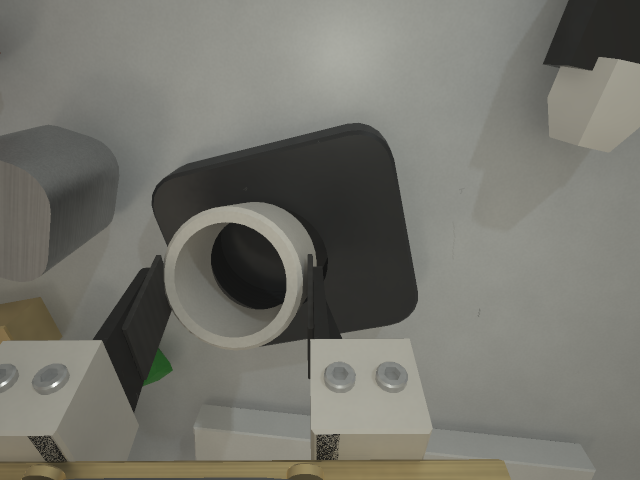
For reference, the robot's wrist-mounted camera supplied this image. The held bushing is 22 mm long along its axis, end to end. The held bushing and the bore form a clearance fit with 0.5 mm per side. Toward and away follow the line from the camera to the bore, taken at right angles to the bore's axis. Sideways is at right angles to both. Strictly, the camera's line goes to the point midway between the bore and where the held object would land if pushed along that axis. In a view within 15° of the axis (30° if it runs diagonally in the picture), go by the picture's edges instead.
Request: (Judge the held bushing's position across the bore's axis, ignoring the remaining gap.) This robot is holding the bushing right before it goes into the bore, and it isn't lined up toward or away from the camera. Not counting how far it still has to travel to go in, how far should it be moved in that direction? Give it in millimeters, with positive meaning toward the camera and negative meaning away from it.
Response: -1.5 mm

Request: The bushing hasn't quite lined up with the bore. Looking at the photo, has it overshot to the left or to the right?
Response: It has overshot to the left.

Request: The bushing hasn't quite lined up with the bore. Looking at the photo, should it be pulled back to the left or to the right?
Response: It should be pulled back to the right.

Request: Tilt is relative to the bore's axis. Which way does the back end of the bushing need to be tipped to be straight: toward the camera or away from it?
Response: The back end needs to be tipped away from the camera.

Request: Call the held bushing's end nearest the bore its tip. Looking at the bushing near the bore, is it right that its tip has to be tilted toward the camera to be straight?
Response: Yes

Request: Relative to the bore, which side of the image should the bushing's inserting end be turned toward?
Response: Left

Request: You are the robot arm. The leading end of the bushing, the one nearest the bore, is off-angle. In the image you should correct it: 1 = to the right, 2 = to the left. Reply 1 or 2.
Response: 2
